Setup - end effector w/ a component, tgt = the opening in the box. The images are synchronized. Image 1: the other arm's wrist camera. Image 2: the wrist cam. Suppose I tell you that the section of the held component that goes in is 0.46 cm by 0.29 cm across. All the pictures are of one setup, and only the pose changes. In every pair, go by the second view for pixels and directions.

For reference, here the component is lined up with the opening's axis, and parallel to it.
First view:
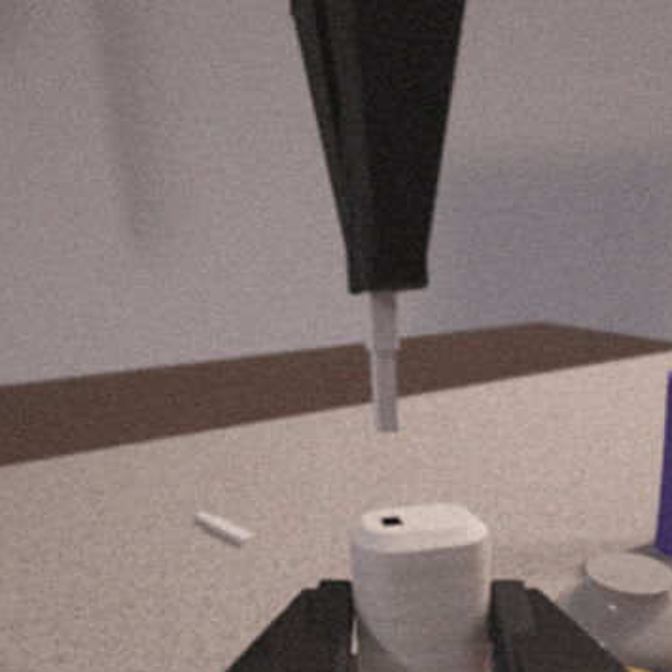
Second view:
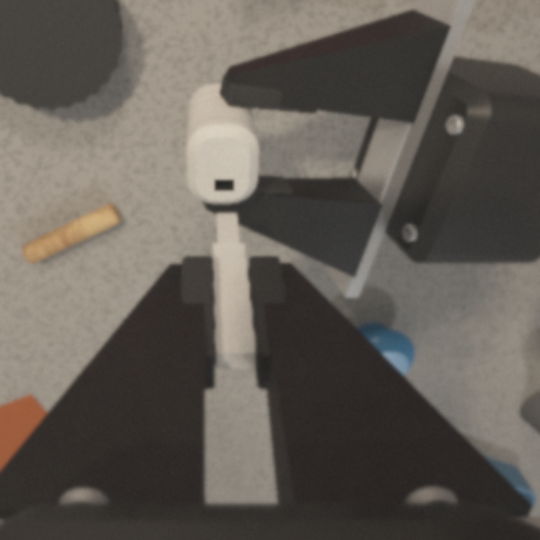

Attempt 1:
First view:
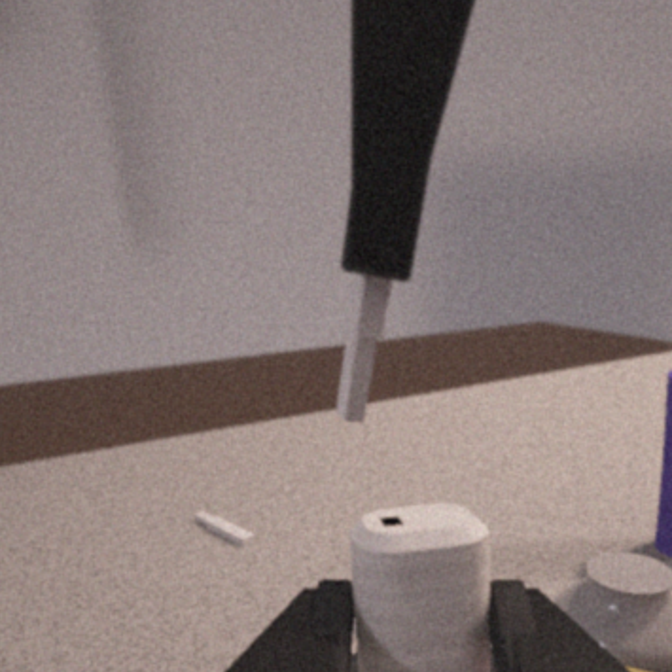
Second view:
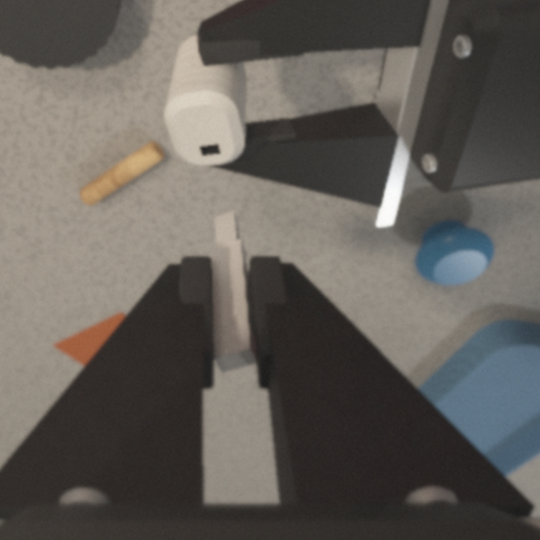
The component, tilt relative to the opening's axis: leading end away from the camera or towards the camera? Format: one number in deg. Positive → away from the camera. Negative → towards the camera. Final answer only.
13
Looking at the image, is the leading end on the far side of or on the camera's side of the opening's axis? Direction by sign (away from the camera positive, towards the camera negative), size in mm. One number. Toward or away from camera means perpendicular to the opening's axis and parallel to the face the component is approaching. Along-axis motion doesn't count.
4.9
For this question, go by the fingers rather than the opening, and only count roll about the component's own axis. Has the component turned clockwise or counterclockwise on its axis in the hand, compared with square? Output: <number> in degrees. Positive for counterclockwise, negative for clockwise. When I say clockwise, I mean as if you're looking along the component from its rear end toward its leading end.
22
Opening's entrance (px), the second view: (210, 150)
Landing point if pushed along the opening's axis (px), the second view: (230, 166)
